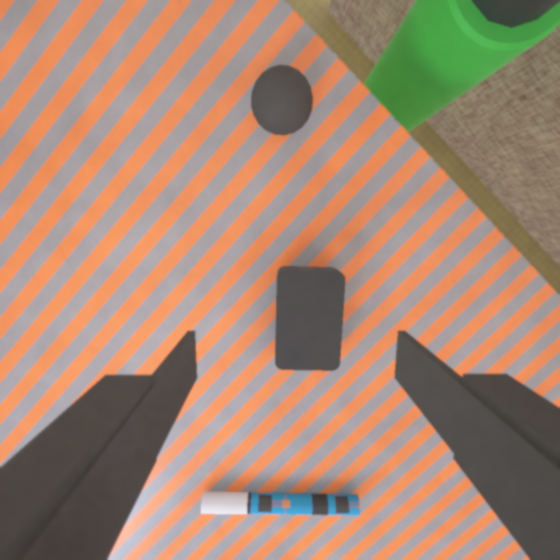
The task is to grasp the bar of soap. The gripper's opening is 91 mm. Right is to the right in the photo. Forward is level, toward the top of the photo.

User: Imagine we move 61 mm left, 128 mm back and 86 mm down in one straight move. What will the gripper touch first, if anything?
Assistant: Nothing

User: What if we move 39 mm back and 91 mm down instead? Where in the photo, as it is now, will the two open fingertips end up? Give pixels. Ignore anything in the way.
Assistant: [228, 352] and [347, 352]

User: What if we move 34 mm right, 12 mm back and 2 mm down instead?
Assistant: [270, 375] and [462, 375]

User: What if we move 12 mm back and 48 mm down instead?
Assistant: [217, 340] and [364, 340]
